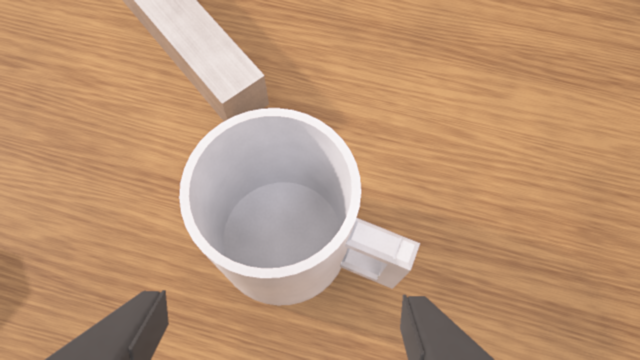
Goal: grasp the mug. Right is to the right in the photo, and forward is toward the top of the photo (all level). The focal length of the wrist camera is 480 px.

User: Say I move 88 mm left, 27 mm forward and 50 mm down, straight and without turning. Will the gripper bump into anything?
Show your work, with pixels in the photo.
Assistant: Path of the gripper's tip: [284, 309] to [93, 258]
Height above the table: 96 mm to 46 mm
After 42 mm, a finger hits the mug at [297, 272].
Answer: Yes.
